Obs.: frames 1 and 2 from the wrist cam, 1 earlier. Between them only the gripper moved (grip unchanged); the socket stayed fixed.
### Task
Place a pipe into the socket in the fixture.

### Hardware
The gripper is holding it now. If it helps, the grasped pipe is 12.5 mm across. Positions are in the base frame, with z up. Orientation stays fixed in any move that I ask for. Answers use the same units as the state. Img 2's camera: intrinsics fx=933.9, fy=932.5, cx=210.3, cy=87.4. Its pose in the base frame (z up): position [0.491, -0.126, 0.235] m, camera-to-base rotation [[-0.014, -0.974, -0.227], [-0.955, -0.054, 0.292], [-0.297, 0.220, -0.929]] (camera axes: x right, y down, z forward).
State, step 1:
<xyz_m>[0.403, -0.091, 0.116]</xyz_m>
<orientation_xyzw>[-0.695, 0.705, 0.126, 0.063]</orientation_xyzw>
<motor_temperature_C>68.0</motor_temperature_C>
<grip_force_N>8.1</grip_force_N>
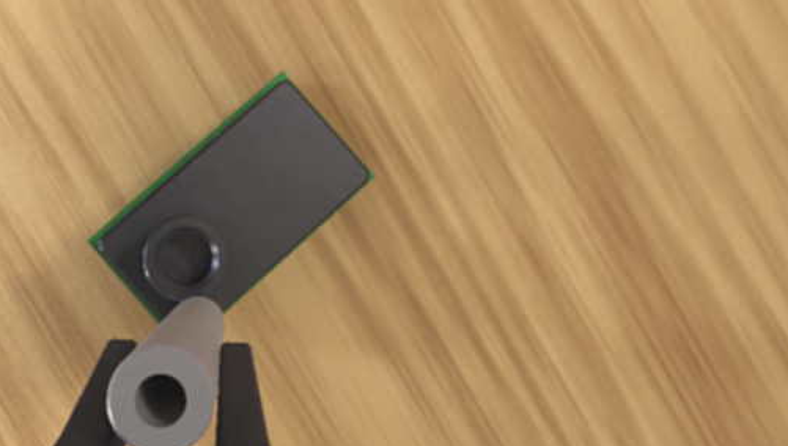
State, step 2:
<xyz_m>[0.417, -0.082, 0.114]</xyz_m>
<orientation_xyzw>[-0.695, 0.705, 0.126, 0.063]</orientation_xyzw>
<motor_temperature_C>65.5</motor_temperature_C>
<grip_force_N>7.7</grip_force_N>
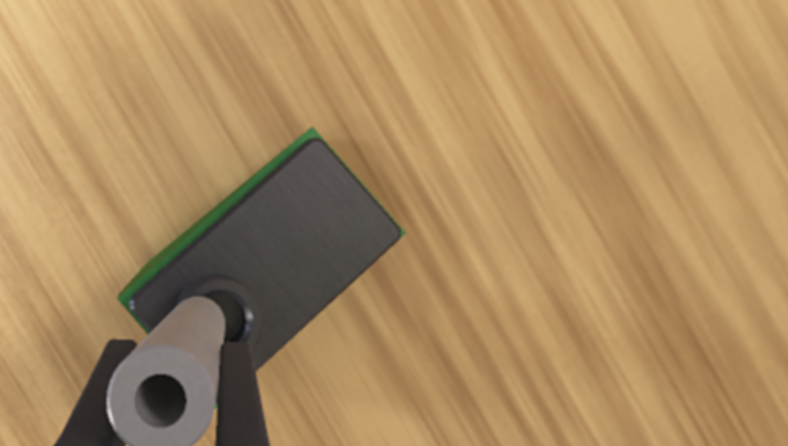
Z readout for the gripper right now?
0.114 m
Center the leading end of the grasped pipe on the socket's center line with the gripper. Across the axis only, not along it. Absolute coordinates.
[0.417, -0.087, 0.112]
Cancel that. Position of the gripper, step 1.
[0.403, -0.091, 0.116]
